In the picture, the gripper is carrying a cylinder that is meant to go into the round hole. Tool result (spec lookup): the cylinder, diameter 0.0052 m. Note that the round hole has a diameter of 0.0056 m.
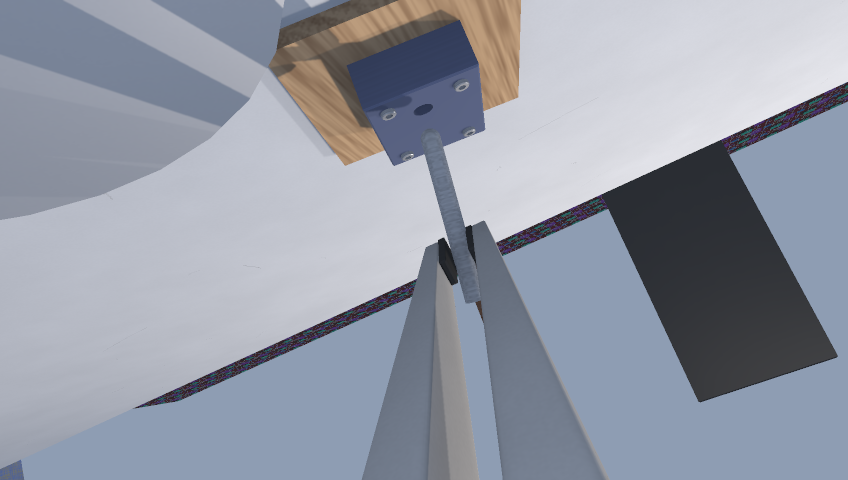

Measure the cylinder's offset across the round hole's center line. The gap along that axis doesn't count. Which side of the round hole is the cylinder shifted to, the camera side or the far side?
The camera side, 4.1 mm.
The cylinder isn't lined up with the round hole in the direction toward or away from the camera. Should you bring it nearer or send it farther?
Farther
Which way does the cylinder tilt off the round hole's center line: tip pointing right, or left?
Right
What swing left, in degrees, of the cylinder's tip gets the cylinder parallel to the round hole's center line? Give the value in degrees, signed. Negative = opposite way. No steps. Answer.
+6
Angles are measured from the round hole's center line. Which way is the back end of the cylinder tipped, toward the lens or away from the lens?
Away from the lens
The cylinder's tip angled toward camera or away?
toward
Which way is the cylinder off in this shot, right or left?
It's off to the left.
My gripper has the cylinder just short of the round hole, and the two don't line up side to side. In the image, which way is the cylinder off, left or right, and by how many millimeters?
Left, 0.7 mm
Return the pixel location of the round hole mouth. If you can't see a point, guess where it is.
(423, 109)
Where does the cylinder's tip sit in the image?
(427, 128)
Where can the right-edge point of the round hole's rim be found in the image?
(432, 105)
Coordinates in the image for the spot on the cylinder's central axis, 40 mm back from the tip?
(468, 277)
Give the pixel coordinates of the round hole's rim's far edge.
(424, 114)
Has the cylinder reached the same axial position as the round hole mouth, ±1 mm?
No
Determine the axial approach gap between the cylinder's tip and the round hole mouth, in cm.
0.75 cm
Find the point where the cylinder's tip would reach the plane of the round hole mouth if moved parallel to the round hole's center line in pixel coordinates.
(418, 104)
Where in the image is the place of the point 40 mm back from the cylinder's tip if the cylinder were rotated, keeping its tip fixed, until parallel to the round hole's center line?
(484, 270)
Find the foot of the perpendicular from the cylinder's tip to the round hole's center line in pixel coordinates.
(432, 133)
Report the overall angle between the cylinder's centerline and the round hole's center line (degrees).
17°
